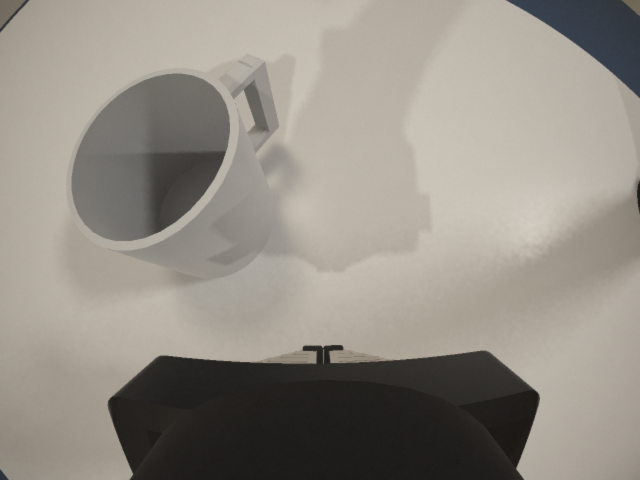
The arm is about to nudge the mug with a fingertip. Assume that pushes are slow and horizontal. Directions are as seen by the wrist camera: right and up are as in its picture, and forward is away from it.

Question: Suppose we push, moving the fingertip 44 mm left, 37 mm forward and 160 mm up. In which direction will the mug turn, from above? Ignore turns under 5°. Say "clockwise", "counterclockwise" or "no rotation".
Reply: counterclockwise

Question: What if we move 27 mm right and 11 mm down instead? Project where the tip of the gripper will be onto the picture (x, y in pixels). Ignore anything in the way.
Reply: (383, 378)

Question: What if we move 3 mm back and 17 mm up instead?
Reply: (323, 322)

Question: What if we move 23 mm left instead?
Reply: (269, 357)

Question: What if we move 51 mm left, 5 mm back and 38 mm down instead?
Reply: (214, 429)
